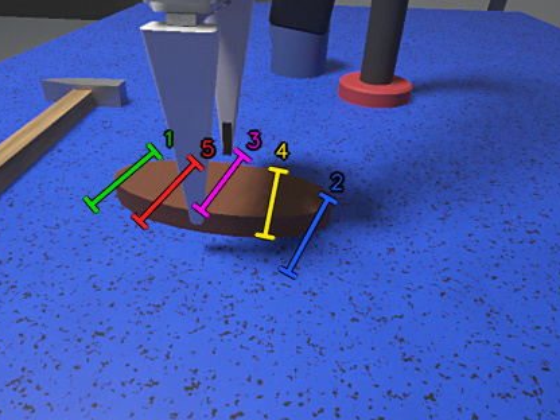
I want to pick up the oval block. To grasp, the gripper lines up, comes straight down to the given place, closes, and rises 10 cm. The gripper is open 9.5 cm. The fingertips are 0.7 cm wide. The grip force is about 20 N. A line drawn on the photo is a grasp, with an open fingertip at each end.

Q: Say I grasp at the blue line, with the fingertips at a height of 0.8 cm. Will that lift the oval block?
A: No.
